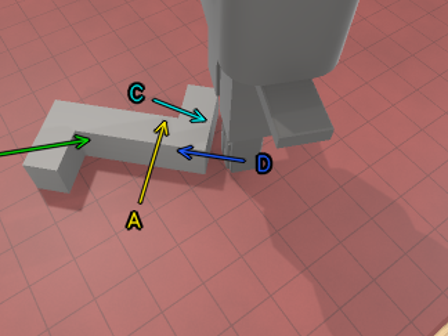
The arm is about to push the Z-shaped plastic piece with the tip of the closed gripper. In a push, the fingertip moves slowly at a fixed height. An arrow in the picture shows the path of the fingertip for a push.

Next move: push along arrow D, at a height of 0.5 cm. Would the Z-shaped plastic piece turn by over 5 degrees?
No.

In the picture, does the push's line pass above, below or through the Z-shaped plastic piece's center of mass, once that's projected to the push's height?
Through it

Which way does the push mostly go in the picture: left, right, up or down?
left
